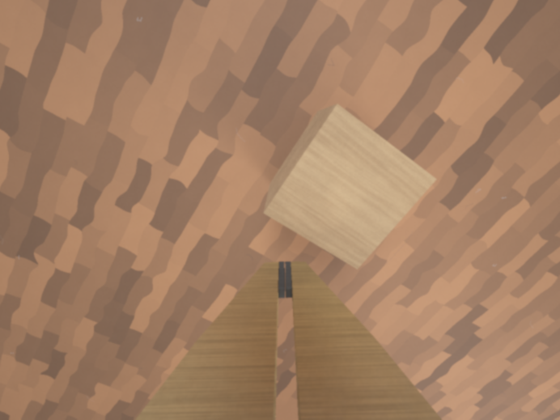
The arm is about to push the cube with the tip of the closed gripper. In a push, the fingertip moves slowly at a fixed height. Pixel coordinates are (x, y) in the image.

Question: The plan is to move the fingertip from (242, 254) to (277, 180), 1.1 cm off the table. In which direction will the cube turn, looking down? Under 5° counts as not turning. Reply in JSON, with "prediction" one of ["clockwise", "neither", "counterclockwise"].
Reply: {"prediction": "clockwise"}
